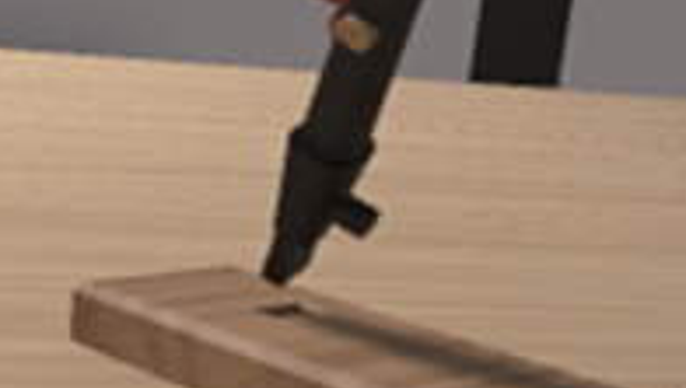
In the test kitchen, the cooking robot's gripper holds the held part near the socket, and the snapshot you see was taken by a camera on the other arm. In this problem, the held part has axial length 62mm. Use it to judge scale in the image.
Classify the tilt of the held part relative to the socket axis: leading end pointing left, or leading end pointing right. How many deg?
Left, 12°

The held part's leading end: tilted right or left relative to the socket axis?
Left

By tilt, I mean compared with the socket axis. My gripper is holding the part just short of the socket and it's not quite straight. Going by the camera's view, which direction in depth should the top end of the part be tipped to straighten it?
Away from the camera

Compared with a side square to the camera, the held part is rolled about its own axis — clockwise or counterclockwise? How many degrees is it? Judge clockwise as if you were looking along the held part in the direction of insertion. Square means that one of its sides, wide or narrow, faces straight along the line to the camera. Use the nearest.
Unclear from this view: somewhere between 29° clockwise and 1° clockwise. A closer look or another angle would help.

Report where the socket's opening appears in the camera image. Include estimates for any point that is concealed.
(289, 310)

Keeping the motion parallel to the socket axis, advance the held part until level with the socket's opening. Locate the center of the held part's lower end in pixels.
(280, 308)

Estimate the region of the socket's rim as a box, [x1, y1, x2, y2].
[256, 303, 321, 316]

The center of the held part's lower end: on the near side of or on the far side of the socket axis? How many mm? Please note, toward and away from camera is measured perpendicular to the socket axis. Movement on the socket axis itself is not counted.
Unclear from this view: somewhere between 5.0 mm to the near side and 5.0 mm to the far side. A closer look or another angle would help.

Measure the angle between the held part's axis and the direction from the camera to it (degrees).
56°

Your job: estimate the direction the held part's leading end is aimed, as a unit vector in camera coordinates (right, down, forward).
[-0.25, 0.70, 0.67]

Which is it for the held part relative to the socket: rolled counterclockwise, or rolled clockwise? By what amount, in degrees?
Can't tell exactly from this view: probably between 4° clockwise and 24° counterclockwise. I'd look again from closer, or from another side.

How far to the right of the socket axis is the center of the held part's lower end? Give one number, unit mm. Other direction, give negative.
-1.4

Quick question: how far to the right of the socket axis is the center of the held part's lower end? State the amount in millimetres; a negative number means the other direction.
-1.4

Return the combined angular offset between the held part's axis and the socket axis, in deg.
26°
